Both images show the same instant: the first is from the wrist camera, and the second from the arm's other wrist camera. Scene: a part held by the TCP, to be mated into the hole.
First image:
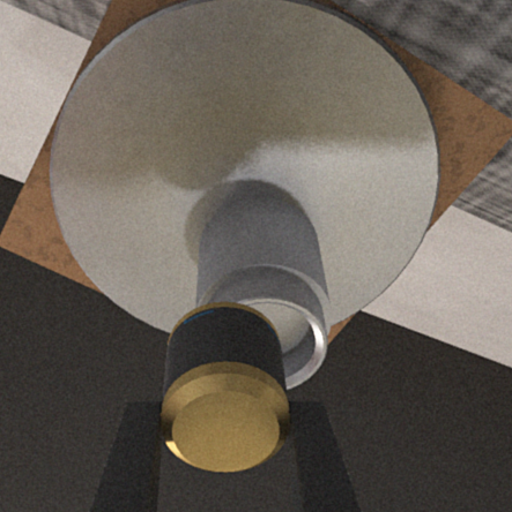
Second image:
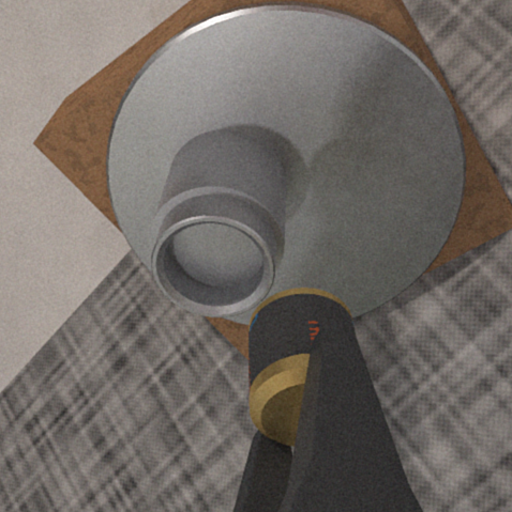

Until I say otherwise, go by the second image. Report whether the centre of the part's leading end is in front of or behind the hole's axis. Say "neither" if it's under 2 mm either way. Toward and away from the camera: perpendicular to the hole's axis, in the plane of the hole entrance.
In front
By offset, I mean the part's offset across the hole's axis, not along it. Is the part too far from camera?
No
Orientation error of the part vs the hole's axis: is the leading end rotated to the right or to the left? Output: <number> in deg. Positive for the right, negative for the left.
-4
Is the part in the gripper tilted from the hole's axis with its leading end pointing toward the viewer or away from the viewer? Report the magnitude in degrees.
2° toward
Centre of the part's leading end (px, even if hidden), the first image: (224, 343)
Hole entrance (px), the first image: (265, 348)
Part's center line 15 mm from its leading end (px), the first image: (225, 391)
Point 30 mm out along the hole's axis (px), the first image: (271, 444)
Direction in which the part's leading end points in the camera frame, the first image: [-0.01, -0.55, 0.84]
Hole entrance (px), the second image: (213, 270)
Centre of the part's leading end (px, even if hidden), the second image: (300, 322)
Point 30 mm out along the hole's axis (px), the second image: (198, 356)
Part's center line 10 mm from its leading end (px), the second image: (303, 355)
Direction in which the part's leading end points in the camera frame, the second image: [-0.06, -0.64, 0.76]
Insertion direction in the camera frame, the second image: [0.00, -0.61, 0.79]
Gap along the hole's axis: 20.5 mm
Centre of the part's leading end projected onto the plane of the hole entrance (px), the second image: (300, 266)
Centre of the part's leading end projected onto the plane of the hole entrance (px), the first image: (224, 283)
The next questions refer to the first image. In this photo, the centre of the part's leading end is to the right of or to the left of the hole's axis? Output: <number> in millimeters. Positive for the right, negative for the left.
-8.6
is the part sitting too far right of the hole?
no
